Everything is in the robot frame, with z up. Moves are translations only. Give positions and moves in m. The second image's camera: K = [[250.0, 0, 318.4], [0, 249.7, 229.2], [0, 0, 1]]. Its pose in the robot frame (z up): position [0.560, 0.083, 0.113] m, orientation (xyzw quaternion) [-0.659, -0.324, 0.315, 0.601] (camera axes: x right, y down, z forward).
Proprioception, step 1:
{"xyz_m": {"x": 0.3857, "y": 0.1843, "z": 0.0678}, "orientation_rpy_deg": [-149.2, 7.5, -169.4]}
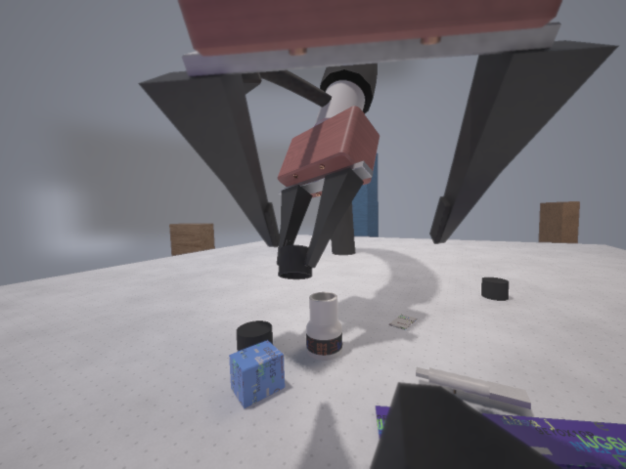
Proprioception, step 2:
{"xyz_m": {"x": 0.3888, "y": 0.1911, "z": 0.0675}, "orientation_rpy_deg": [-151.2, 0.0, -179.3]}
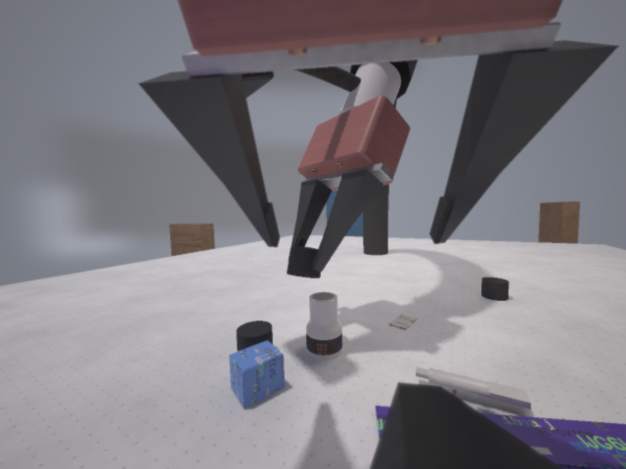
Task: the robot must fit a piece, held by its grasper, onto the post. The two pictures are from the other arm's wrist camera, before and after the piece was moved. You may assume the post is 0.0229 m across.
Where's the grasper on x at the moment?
0.3888 m
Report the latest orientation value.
[-151.2, 0.0, -179.3]
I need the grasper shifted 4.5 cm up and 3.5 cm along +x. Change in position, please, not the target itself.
{"x": 0.0350, "y": 0.0000, "z": 0.0450}
